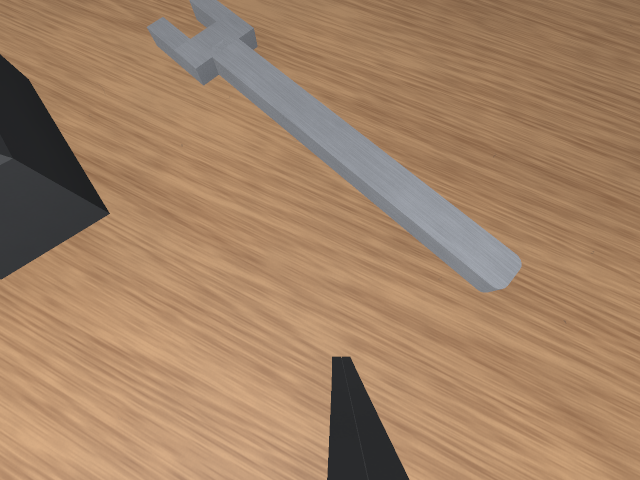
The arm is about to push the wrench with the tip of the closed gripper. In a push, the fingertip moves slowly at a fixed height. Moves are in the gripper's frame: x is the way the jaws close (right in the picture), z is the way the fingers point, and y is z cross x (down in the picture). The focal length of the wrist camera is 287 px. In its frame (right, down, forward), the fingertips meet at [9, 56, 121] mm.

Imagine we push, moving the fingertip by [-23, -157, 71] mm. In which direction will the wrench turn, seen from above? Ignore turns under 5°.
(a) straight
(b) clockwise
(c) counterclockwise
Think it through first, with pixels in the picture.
The push goes from [340, 373] to [293, 61].
In the picture, it goes mostly up.
The center of mass is at [303, 117].
The push's line passes through the center of mass.
Pushing up, through the center of mass, slides it with almost no turn.
Answer: a

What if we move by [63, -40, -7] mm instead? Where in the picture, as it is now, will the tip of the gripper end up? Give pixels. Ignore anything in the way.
[506, 283]
